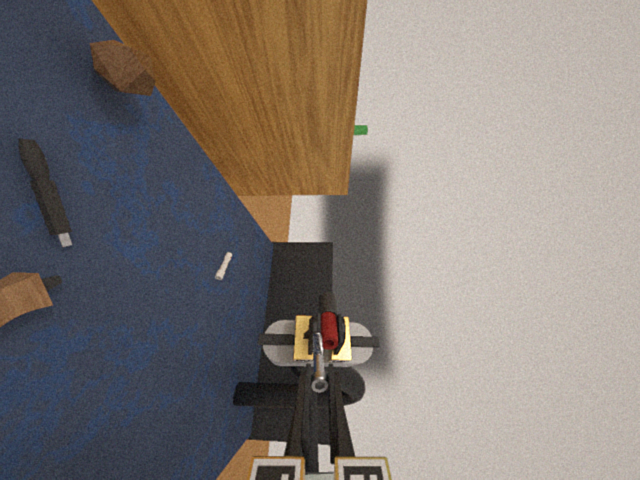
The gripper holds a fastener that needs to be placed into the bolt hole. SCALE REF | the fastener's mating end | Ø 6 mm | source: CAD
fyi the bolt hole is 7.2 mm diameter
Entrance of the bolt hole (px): (329, 343)
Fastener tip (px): (317, 336)
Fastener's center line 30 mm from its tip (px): (319, 375)
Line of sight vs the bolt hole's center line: 51°
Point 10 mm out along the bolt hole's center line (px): (329, 356)
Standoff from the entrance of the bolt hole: 4 mm
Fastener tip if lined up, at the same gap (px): (329, 348)
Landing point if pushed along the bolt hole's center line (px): (317, 331)
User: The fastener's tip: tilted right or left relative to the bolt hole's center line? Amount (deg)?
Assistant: Left, 3°
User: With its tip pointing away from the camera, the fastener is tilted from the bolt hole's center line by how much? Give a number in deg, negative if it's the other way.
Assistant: +11
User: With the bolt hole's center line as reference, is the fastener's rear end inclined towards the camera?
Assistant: Yes
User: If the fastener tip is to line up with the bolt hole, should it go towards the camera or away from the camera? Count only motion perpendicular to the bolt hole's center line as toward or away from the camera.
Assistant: Away
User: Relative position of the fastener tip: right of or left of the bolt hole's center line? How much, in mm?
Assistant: Left, 8 mm
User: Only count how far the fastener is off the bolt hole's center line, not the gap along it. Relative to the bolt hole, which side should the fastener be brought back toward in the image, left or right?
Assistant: Right
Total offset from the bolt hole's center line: 14 mm
